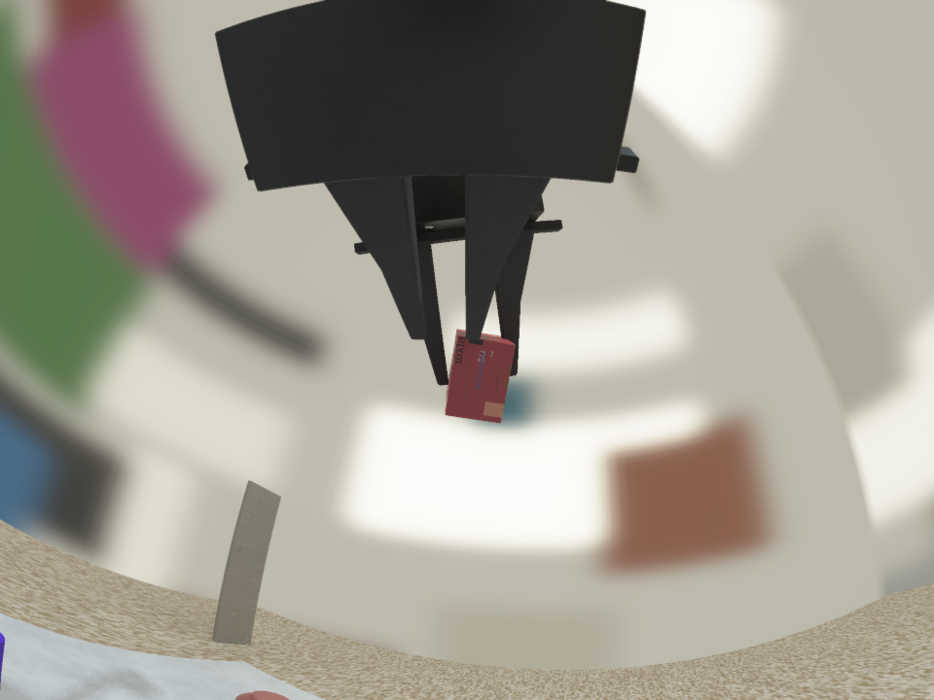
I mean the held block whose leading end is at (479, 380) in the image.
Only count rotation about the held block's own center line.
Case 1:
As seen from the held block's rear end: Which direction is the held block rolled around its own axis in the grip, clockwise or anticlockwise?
Anticlockwise

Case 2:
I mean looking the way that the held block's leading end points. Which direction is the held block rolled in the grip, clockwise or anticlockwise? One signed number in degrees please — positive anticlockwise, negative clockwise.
17

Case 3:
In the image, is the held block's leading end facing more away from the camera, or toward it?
Toward
